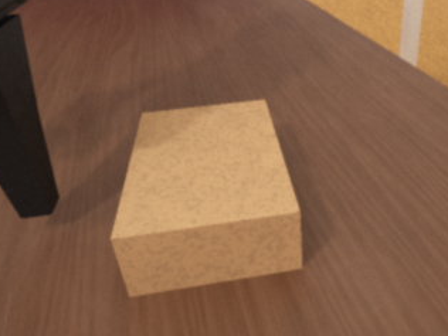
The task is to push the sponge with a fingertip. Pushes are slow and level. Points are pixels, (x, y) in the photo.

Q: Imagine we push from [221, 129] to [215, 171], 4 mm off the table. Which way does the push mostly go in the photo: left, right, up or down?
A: down

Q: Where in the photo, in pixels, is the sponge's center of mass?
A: [210, 179]

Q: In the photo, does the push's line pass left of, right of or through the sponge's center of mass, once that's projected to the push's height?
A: Through it

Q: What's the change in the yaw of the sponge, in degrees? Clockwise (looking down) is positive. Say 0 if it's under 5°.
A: 0
